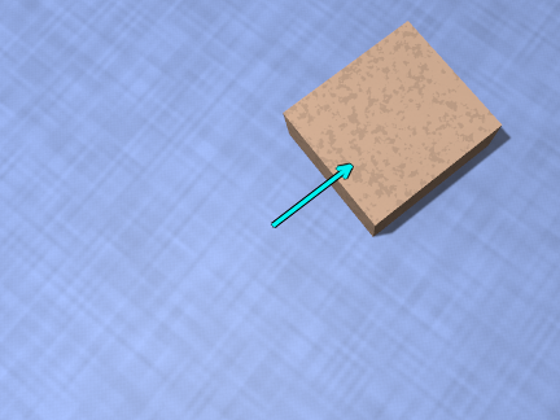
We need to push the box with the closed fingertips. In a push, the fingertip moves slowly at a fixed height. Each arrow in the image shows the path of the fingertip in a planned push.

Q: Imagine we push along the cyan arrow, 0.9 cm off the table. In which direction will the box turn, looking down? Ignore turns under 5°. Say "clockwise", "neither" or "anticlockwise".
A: neither
